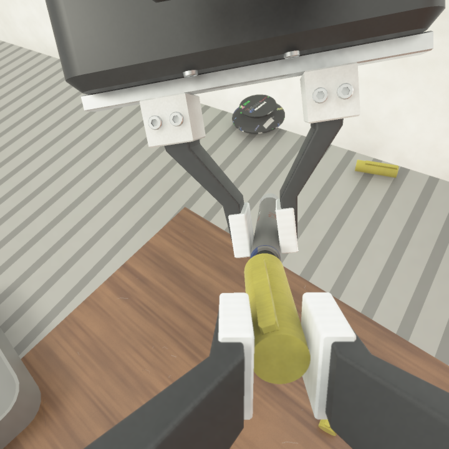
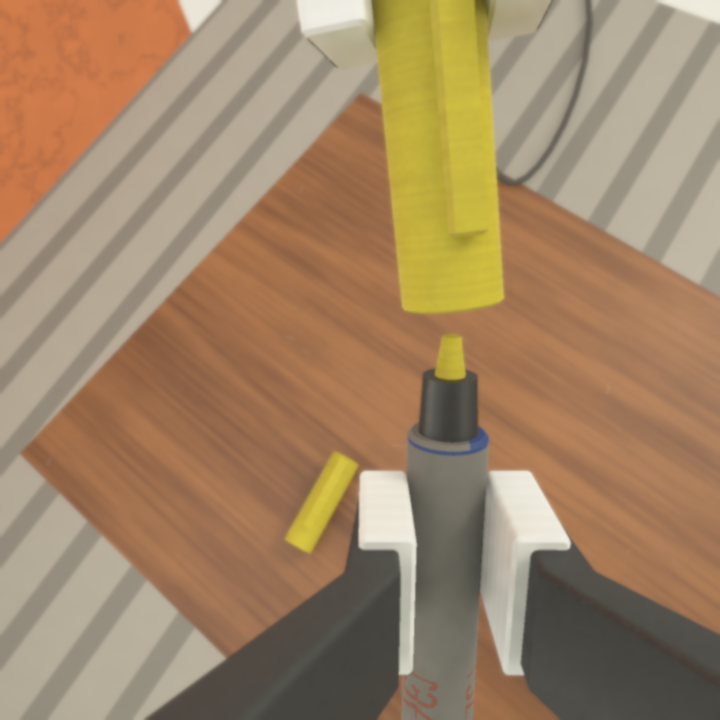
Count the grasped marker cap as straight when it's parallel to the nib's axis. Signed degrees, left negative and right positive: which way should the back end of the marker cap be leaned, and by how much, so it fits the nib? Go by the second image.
+7°

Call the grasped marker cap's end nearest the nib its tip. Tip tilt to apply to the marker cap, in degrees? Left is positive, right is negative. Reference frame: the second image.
+7°

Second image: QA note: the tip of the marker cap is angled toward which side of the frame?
Right

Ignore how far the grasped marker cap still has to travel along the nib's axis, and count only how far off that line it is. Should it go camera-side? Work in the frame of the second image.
No.

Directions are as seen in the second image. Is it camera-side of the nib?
Yes.
